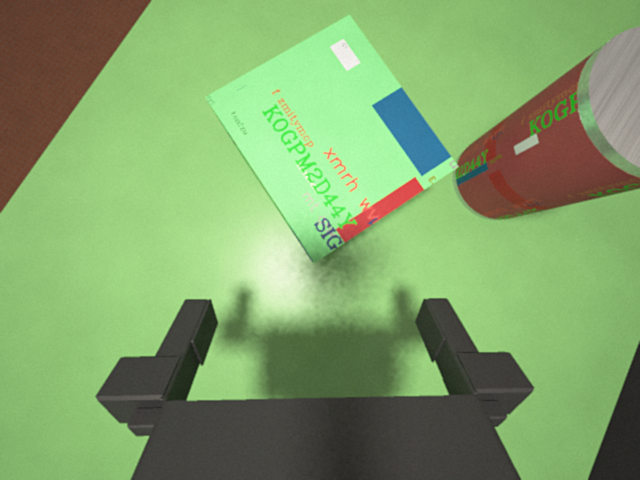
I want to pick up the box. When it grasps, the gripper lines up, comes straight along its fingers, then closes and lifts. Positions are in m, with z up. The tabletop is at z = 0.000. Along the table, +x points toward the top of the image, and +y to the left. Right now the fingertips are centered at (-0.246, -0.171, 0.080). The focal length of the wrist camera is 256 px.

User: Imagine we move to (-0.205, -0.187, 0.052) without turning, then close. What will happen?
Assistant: It slips out as the fingers close.
